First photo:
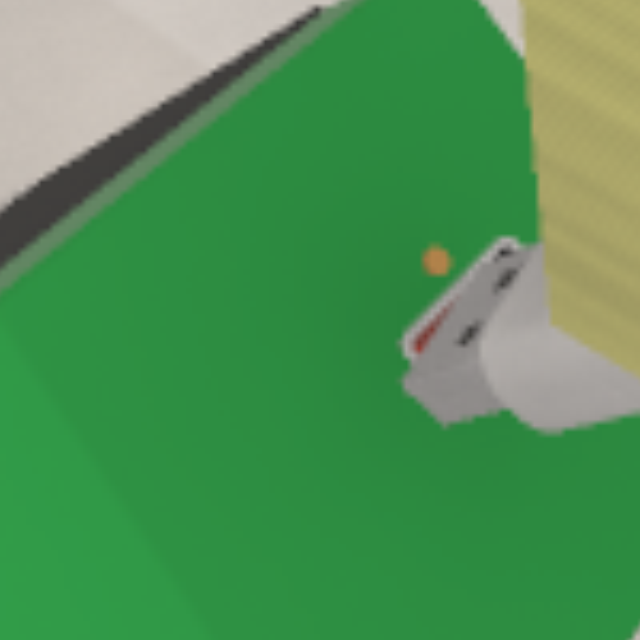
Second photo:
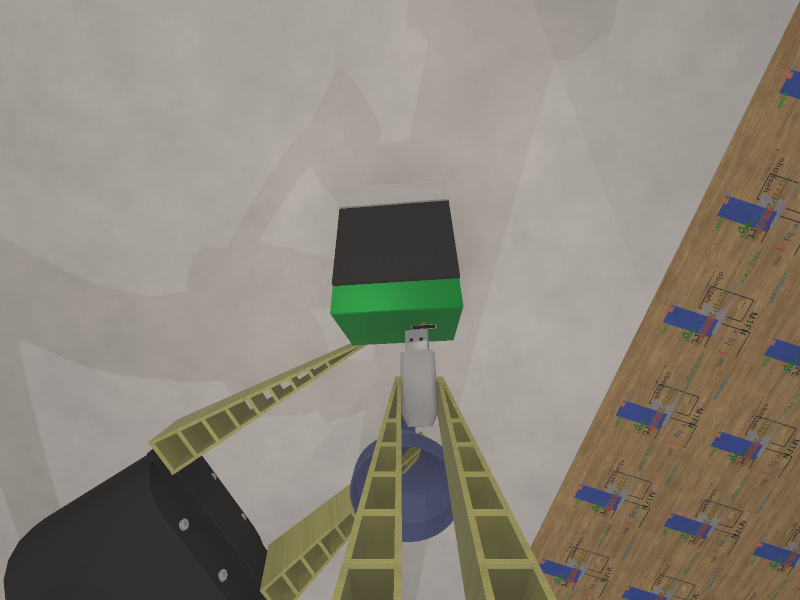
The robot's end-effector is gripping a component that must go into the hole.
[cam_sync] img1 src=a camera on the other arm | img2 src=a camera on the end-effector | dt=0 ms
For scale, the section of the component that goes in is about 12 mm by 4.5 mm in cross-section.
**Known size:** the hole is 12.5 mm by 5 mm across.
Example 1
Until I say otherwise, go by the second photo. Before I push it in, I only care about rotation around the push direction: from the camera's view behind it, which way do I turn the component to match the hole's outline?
Clockwise

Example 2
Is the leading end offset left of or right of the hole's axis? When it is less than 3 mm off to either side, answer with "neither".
Left

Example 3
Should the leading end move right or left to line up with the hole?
Right

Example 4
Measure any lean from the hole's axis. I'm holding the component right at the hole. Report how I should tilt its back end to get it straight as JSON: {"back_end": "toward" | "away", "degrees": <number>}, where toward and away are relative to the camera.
{"back_end": "toward", "degrees": 2}

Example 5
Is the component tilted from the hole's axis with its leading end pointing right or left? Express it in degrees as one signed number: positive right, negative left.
1

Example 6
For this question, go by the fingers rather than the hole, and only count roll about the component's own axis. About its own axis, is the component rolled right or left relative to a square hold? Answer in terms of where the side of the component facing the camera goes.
Left
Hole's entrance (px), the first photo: [480, 319]
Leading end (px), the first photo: [462, 343]
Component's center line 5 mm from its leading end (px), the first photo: [504, 330]
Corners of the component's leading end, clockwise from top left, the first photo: [480, 261], [523, 304], [443, 427], [397, 385]
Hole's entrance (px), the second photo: [423, 326]
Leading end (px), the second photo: [416, 330]
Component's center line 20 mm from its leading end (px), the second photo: [417, 367]
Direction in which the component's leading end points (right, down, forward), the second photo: [-0.01, -0.90, 0.43]
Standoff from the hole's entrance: 2.1 mm
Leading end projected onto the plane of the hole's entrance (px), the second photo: [416, 327]
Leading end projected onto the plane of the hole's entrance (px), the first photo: [445, 349]

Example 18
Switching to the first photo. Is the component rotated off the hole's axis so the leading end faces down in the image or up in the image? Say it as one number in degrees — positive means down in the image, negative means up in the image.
-2
